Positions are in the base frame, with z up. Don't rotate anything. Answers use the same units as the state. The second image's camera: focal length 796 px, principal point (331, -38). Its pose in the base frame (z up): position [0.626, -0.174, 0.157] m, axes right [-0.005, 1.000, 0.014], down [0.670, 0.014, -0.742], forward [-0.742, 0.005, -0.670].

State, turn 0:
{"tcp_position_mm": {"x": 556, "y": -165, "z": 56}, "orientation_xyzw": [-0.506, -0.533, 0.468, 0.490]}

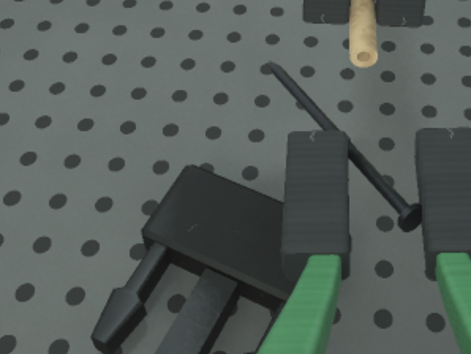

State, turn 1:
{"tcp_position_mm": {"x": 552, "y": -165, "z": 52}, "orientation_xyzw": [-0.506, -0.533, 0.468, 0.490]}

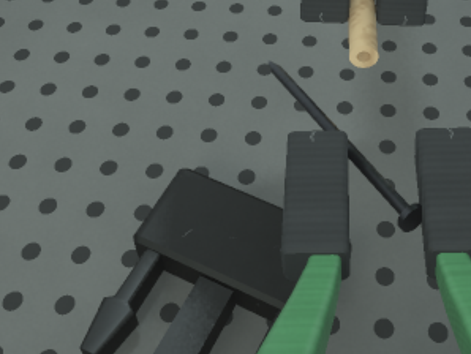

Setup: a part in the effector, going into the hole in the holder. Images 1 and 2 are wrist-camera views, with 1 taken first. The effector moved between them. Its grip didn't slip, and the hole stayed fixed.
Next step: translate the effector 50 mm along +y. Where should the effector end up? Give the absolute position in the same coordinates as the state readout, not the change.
{"x": 552, "y": -115, "z": 52}
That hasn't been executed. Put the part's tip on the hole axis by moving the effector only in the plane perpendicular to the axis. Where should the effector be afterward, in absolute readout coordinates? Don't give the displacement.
{"x": 552, "y": -148, "z": 53}
